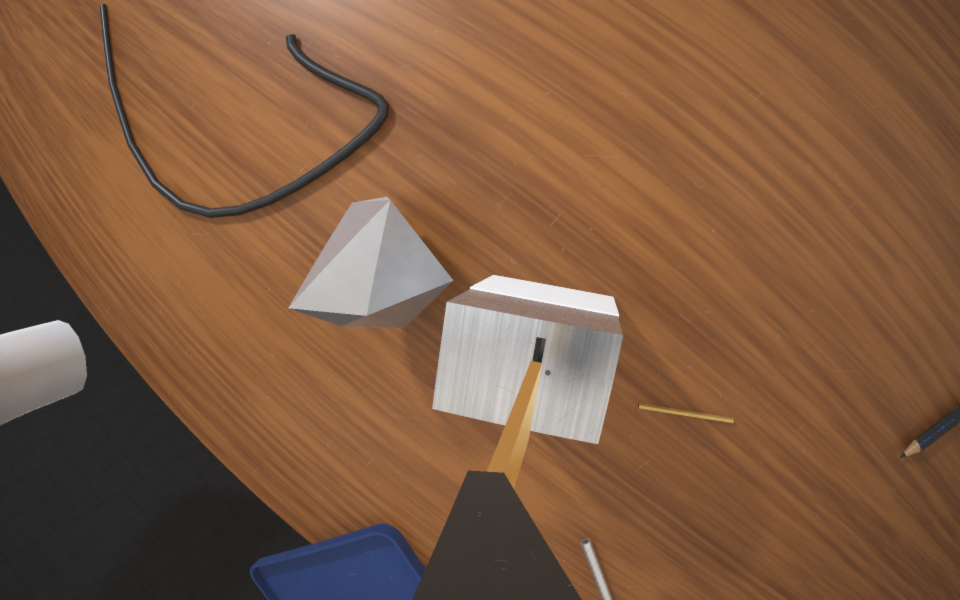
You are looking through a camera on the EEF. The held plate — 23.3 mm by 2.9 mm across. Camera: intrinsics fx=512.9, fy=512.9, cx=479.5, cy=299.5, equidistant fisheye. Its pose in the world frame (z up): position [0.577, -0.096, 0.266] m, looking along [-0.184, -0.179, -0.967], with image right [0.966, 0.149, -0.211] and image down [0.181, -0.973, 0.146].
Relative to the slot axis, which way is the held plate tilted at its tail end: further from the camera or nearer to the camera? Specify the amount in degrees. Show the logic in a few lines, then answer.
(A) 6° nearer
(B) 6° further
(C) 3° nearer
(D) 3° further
If it were straight, the held plate would be seen about 21° from end-on
It's seen about 27° from end-on
Its tail end leans 27 - 21 = 6° further from the camera, so its leading end points nearer to the camera
Answer: B
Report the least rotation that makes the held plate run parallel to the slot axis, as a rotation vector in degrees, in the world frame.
[-6, 0, 0]
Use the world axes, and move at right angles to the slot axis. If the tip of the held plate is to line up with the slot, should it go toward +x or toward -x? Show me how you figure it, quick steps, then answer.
Move to the right ≈ -1.8 mm, along [0.99, -0.16, 0.00]
Move further from the camera ≈ 5.5 mm, along [-0.16, -0.99, 0.00]
x: -1.8 × 0.99 + 5.5 × -0.16 = -2.7 mm
Answer: -x
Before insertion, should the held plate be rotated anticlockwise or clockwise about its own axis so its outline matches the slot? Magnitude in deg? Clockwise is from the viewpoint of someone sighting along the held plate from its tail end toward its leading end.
Clockwise, 1°
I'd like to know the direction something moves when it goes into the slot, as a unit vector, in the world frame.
[0.00, 0.00, -1.00]
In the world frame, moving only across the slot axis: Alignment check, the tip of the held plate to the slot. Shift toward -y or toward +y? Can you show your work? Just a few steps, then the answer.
Move to the right ≈ -1.8 mm, along [0.99, -0.16, 0.00]
Move further from the camera ≈ 5.5 mm, along [-0.16, -0.99, 0.00]
y: -1.8 × -0.16 + 5.5 × -0.99 = -5.2 mm
Answer: -y
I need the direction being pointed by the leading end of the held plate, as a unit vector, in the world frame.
[0.00, 0.10, -0.99]
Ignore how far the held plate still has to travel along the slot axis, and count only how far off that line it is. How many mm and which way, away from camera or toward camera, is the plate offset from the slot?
5.5 mm toward the camera.
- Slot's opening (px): (535, 370)
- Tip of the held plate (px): (529, 402)
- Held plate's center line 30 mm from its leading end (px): (509, 462)
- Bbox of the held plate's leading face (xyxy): [518, 360, 542, 440]
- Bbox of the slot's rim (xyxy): [524, 336, 546, 401]
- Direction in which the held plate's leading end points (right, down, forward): [0.23, -0.25, 0.94]
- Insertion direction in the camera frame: [0.21, -0.15, 0.97]
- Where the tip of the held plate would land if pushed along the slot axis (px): (545, 357)
